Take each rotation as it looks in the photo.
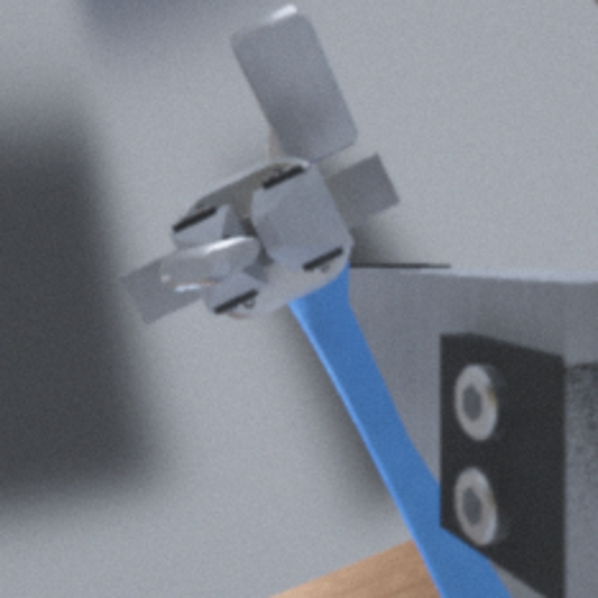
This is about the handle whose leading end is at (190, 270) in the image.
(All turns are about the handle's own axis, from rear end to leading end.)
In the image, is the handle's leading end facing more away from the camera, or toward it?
toward
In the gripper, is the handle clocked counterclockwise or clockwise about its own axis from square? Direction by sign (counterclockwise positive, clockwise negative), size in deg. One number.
-17
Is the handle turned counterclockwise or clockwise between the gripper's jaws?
clockwise
